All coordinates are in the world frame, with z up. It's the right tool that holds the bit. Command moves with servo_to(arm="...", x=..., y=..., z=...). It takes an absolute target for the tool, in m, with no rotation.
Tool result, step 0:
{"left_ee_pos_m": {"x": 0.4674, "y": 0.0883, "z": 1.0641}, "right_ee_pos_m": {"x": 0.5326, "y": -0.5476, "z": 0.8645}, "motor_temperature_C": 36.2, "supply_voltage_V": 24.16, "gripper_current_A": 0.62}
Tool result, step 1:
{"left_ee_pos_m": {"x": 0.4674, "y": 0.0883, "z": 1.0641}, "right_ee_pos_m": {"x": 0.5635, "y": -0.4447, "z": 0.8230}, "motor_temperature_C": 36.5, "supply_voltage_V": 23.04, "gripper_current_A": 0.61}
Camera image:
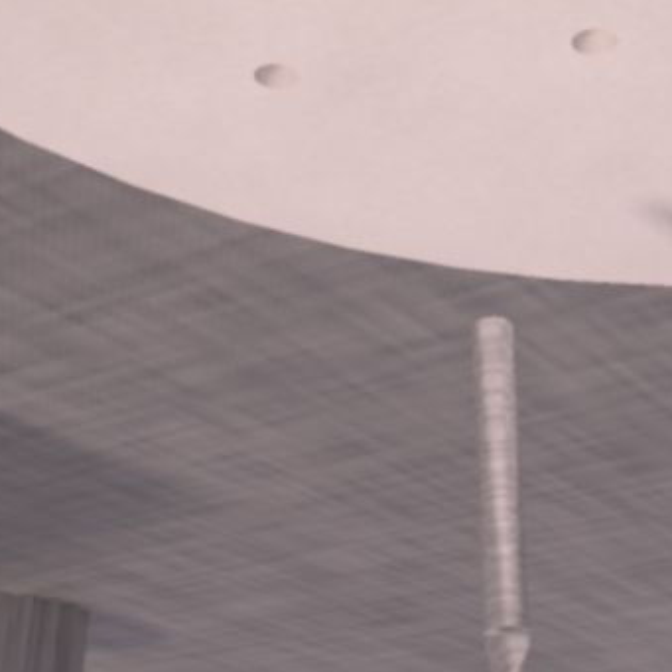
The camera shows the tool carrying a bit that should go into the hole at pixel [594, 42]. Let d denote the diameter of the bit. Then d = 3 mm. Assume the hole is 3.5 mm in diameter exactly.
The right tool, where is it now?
{"x": 0.5635, "y": -0.4447, "z": 0.8230}
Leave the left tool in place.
servo_to(arm="left", x=0.4674, y=0.0883, z=1.0641)
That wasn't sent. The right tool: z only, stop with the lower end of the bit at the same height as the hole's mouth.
servo_to(arm="right", x=0.5635, y=-0.4447, z=0.8040)
